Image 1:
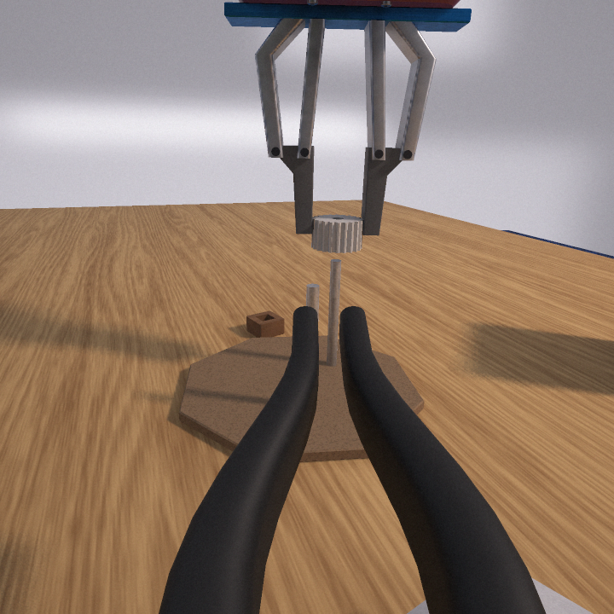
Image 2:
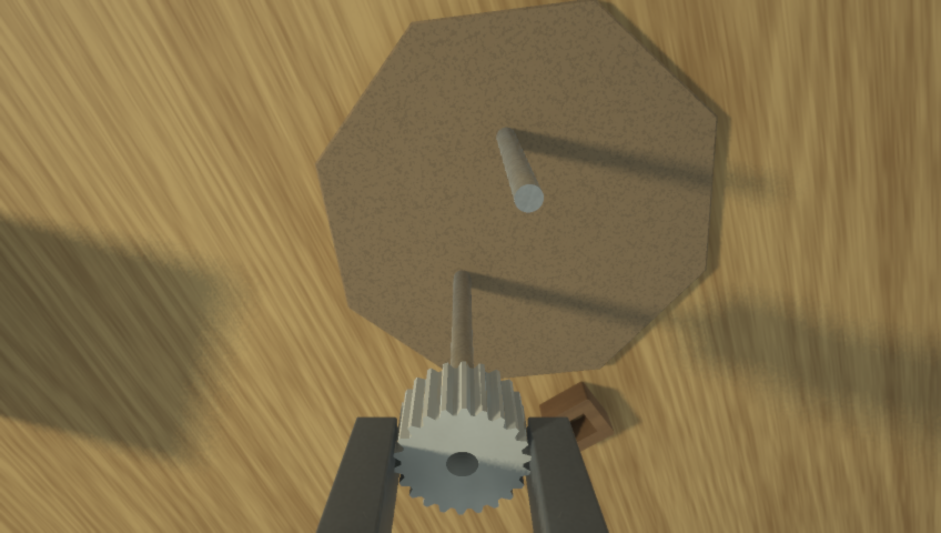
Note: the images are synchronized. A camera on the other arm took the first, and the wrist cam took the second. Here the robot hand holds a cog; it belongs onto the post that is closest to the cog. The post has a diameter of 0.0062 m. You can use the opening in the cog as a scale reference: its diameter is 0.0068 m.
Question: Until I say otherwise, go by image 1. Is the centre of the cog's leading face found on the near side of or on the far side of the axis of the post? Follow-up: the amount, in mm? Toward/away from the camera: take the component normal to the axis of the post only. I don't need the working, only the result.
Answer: 0.0 mm
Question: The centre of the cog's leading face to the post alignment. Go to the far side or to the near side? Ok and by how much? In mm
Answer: 0.0 mm
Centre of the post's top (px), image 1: [336, 260]
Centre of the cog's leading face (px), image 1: [336, 247]
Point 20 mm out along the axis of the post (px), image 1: [337, 226]
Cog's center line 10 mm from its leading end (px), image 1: [337, 230]
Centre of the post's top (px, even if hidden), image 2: [462, 392]
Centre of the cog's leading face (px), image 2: [462, 412]
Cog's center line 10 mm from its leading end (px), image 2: [462, 442]
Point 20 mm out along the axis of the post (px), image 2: [461, 449]
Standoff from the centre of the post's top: 7.7 mm
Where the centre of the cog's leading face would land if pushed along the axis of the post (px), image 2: [462, 392]
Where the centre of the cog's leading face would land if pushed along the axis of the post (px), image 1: [335, 260]
